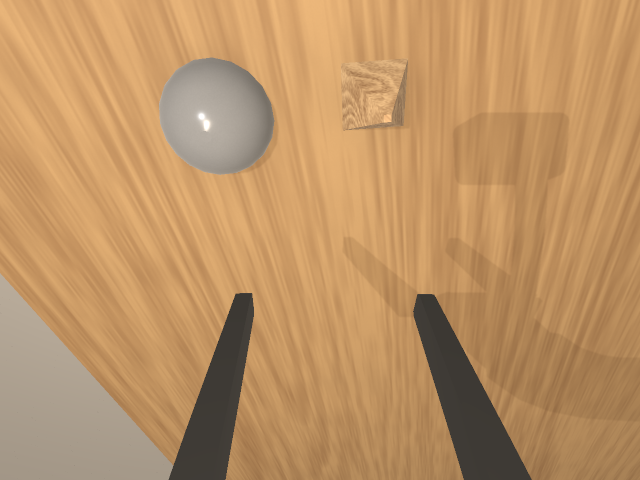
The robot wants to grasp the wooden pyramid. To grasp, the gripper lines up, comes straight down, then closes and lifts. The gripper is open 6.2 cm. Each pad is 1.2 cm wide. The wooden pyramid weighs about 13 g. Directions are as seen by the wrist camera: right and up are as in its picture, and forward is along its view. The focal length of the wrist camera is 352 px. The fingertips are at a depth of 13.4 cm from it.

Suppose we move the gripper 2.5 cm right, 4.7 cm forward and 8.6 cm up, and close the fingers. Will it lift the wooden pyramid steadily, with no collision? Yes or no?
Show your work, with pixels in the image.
Open fingertips: (318, 119) and (437, 121)
Their height above the table: 2.8 cm
Way in: clear.
The fingers overlap it by 1.7 cm from their tips.
Width at the pads: 1.6 cm
Once gripped, the pads press on it about 20° from head-on.
Weight: about 13 g
Center of mass: (377, 101), 0.4 cm horizontally from the middle of where it's gripped
The pads can hold that.
Answer: Yes

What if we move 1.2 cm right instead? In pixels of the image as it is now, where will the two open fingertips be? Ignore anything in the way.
(284, 302) and (445, 302)

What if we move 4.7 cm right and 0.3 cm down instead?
(376, 310) and (536, 310)

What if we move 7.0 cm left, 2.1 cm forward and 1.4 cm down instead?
(102, 325) and (244, 326)

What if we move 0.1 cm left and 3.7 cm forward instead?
(265, 288) and (392, 289)

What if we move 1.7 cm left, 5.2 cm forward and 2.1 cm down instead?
(239, 324) and (356, 324)

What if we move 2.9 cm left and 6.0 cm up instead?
(175, 144) and (339, 146)
